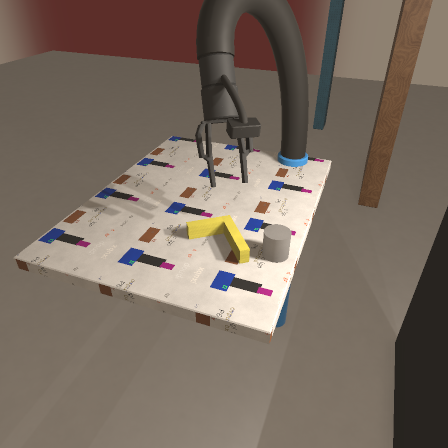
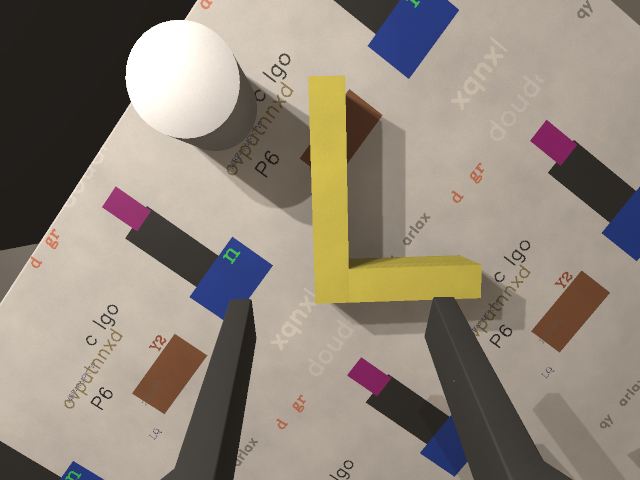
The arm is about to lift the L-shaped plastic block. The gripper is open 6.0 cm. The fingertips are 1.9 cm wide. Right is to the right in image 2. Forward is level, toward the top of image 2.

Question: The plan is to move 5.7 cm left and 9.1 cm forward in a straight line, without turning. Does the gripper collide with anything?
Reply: No
